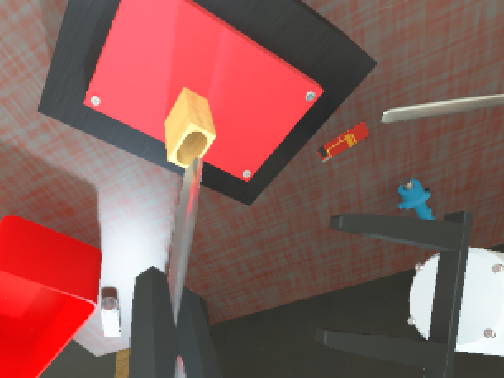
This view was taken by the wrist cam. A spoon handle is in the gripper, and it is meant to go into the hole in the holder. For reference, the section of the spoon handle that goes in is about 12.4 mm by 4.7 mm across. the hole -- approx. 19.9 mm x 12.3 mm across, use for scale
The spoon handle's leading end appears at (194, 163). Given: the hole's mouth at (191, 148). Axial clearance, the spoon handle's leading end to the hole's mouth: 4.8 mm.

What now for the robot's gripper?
Swing the spoon handle's back end 9.1° right and 4.6° away from the camera, pivoting on its leading end. Twist it 3.6° counterclockwise, as seen from its back end. Shift the spoon handle 5.6 mm towards the camera. Then slide it straight in.

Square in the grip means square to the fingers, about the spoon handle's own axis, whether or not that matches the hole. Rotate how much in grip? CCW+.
-18.1°

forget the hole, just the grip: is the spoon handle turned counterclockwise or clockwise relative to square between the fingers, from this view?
counterclockwise
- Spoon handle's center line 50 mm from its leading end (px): (185, 223)
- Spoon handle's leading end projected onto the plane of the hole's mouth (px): (193, 158)
